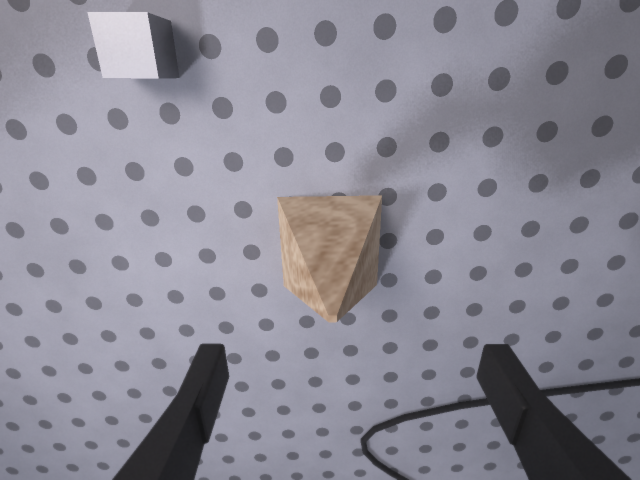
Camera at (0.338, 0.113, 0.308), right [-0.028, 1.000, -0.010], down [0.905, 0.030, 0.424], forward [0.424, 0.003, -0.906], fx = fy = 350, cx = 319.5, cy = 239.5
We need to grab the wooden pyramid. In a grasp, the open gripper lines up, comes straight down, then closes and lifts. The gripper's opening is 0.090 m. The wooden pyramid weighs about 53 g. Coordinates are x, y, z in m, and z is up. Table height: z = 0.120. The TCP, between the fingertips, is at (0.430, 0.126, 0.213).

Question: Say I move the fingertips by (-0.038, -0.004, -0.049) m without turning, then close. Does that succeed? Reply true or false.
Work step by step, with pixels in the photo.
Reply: Open fingertips: (239, 212) and (445, 211)
Their height above the table: 0.044 m
Way in: clear.
Between the pads: nothing. They close 0.017 m to the side of it.
Answer: false
